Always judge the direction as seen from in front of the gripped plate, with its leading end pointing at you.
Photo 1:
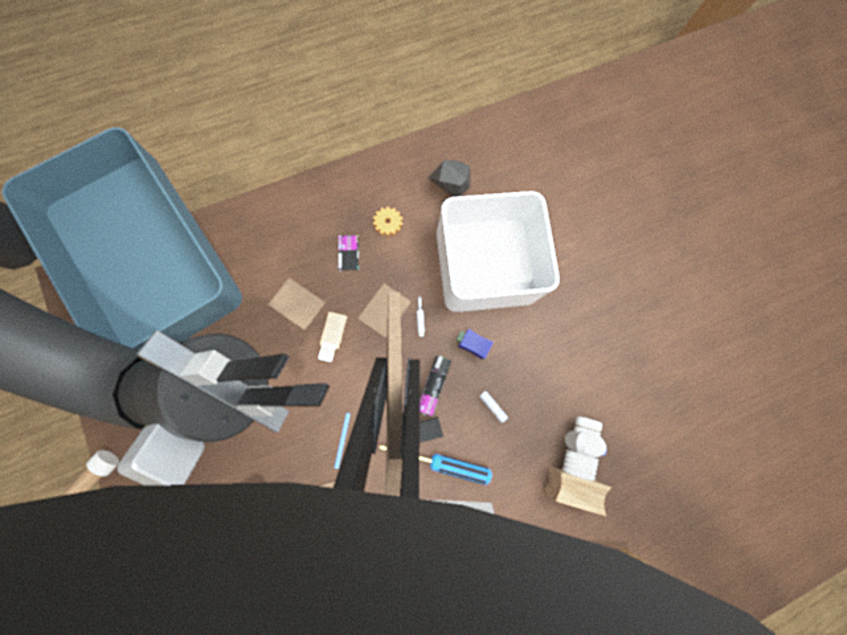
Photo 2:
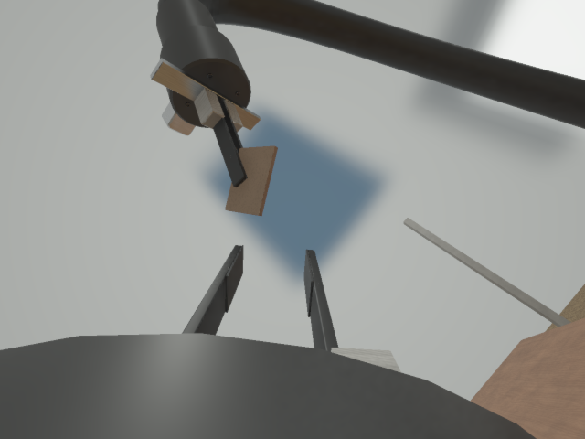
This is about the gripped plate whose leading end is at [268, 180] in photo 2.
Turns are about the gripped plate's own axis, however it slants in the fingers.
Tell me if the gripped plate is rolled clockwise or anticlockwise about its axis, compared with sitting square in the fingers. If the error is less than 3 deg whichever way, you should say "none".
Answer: clockwise

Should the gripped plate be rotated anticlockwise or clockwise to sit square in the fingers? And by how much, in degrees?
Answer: 5 deg anticlockwise
